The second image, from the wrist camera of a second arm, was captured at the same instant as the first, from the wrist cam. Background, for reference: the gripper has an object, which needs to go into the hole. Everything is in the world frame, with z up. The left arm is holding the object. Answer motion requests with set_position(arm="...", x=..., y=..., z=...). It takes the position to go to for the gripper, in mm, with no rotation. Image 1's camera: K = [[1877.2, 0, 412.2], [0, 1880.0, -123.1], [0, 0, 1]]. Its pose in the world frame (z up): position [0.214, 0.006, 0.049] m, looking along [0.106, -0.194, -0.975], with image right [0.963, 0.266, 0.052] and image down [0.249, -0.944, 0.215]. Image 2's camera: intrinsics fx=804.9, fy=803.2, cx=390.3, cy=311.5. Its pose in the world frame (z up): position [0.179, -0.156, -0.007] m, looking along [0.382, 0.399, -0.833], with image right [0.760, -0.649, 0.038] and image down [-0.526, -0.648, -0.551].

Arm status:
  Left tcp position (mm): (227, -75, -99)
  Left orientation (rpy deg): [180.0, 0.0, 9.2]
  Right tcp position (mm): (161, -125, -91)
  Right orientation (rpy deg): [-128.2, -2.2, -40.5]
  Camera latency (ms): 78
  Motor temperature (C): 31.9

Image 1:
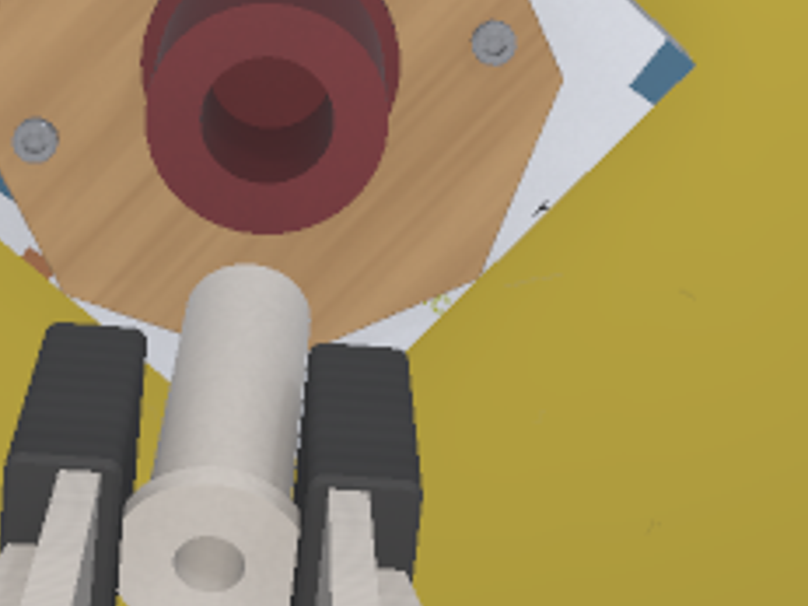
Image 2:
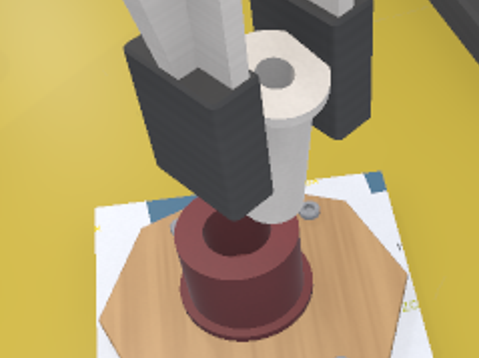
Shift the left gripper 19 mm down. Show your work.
Now at (227, -75, -99)
Move by (0, 0, -19)
x: 227 + 0 = 227
y: -75 + 0 = -75
z: -99 - 19 = -118
Answer: set_position(arm="left", x=227, y=-75, z=-118)
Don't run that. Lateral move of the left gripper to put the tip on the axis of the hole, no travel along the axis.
set_position(arm="left", x=225, y=-63, z=-99)
